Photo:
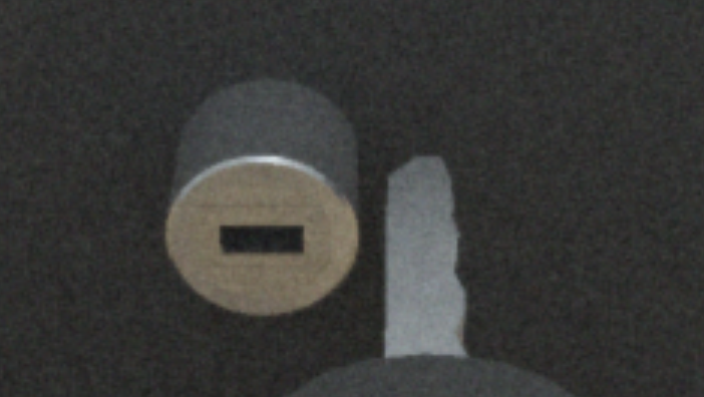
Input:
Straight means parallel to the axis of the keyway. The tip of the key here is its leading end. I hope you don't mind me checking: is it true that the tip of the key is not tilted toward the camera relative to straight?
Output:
No
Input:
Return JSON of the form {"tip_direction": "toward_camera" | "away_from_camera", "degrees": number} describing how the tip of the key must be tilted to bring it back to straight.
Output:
{"tip_direction": "away_from_camera", "degrees": 1.9}
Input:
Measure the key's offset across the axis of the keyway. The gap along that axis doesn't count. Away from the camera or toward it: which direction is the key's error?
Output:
Toward the camera.
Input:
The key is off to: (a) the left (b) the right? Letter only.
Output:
b
